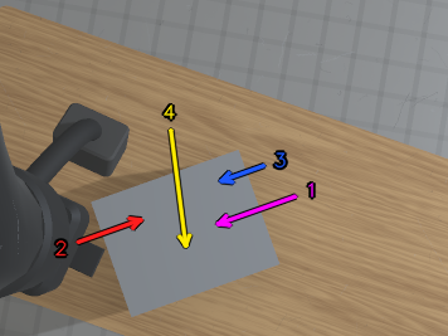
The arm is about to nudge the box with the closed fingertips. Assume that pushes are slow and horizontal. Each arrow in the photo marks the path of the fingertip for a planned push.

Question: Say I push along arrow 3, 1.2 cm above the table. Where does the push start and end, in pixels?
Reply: From [263, 165] to [221, 180]

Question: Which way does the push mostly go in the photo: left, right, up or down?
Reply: left

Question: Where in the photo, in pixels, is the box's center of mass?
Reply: [185, 233]

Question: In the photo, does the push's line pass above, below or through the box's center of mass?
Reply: Above it

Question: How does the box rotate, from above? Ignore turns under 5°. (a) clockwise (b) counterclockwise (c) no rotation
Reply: b
